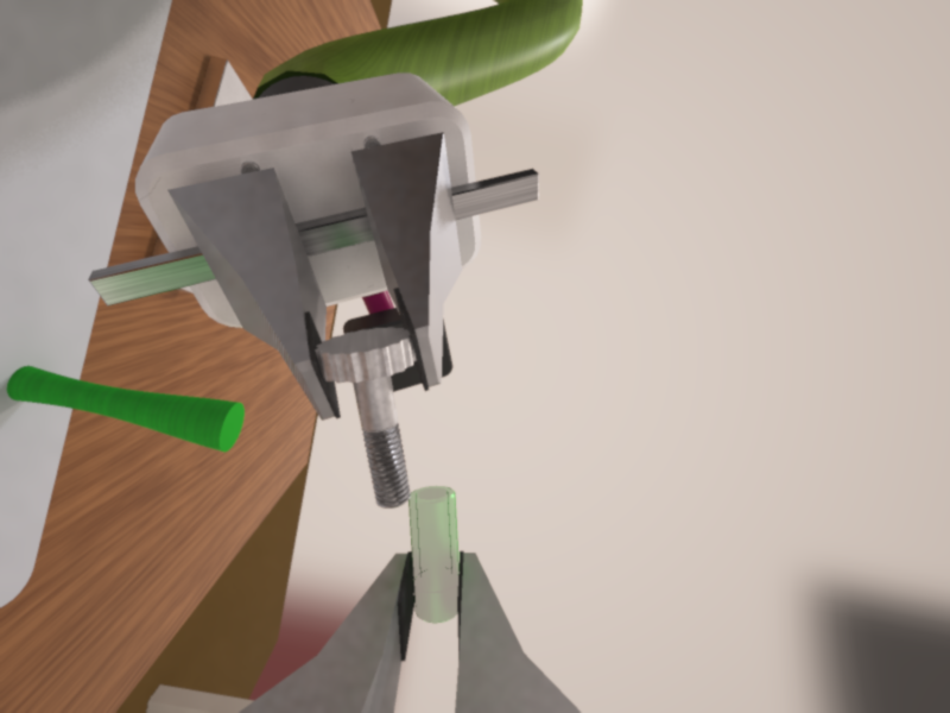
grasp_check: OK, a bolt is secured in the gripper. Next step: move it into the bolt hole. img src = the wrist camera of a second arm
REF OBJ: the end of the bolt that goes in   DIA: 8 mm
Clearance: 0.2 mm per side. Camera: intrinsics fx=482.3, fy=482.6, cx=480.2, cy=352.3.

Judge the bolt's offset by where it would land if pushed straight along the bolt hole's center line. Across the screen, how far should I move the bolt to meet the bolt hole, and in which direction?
9.1 mm to the right
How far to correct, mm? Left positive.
-9.1 mm
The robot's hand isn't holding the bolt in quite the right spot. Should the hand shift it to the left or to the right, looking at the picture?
It should shift it to the right.
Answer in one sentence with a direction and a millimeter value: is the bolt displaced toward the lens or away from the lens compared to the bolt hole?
It is displaced 16.4 mm toward the lens.
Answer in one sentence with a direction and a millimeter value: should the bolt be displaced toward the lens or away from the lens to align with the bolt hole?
It should be displaced 16.4 mm away from the lens.
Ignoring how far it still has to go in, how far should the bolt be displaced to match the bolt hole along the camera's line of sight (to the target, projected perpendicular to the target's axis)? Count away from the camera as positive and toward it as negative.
+16.4 mm
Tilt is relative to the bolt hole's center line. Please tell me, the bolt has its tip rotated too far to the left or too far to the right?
Too far to the right.
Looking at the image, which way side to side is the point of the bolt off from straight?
Right
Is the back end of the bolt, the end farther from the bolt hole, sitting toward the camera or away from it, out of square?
Toward the camera
